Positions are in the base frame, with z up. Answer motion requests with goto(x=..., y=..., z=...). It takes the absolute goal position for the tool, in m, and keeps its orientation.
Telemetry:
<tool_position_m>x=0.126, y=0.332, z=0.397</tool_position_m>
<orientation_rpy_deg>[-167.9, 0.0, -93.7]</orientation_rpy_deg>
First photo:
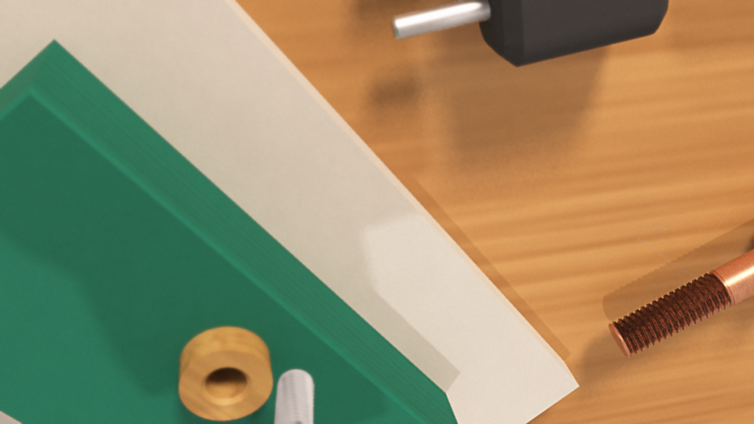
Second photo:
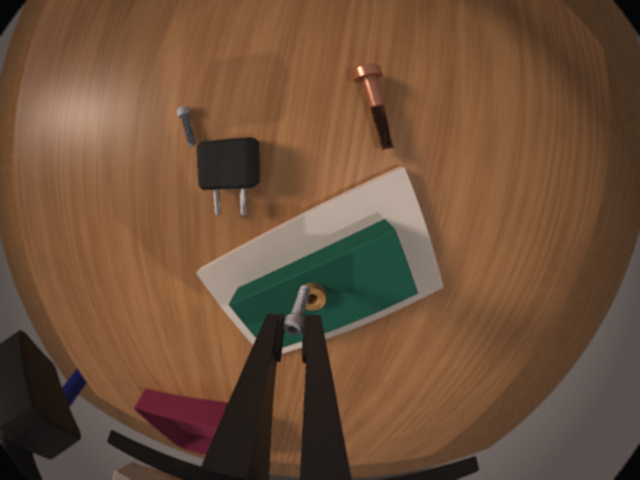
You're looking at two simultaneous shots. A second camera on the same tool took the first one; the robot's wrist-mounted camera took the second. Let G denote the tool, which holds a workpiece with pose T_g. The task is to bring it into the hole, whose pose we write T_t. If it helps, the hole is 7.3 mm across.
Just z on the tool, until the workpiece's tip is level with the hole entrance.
goto(x=0.126, y=0.332, z=0.389)
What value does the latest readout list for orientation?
[-167.9, 0.0, -93.7]
